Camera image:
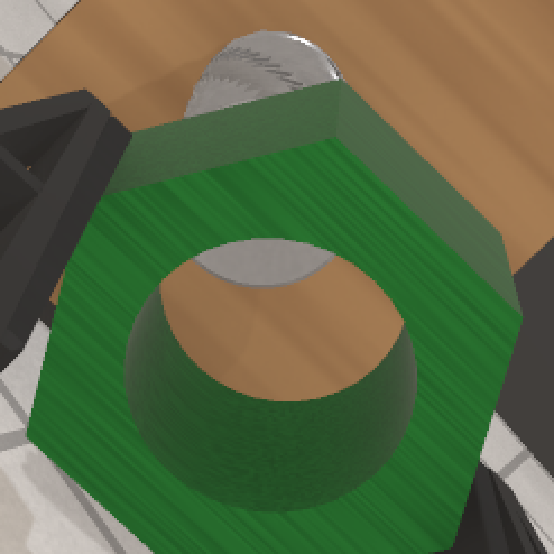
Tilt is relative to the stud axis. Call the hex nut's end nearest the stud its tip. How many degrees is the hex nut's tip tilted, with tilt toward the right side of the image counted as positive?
2°

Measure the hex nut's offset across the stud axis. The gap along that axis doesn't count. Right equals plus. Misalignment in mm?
3 mm

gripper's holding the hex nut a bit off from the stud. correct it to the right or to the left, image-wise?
to the left

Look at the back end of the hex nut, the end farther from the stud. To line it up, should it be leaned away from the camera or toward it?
Toward it

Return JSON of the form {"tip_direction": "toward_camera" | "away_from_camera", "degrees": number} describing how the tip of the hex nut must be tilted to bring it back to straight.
{"tip_direction": "away_from_camera", "degrees": 2}

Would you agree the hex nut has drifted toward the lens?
No
